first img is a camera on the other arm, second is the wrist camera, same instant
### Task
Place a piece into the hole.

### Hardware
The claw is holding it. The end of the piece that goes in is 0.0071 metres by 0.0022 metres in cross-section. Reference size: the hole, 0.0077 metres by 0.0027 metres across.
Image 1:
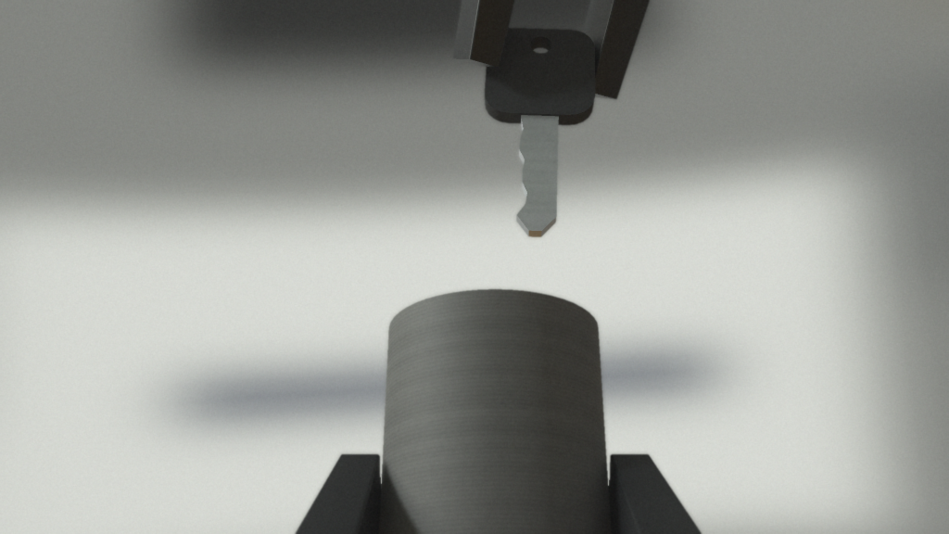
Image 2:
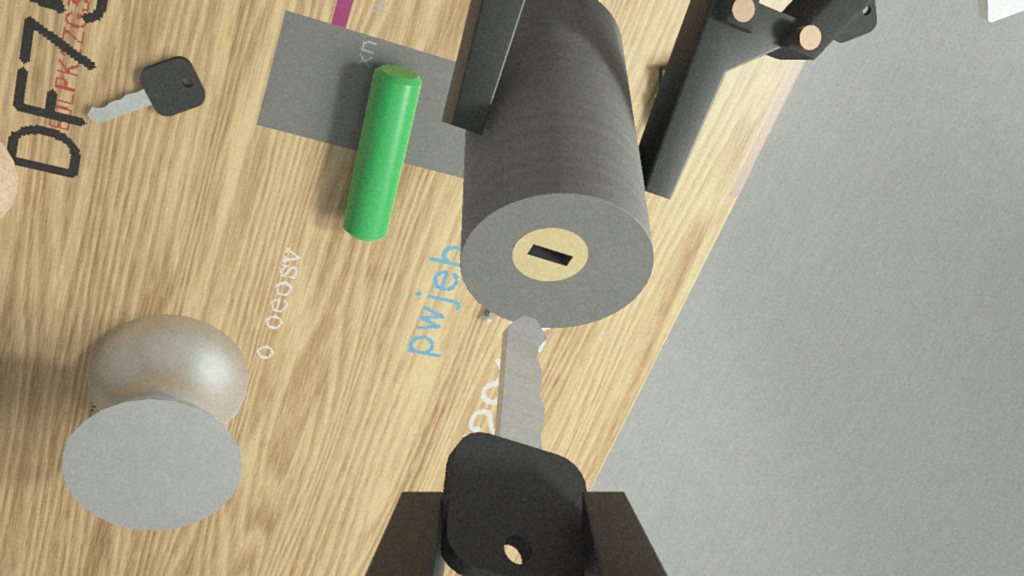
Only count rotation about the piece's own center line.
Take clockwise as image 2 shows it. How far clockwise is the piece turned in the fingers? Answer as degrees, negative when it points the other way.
24

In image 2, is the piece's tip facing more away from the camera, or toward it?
away

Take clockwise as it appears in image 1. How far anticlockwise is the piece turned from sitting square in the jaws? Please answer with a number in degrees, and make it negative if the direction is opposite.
24
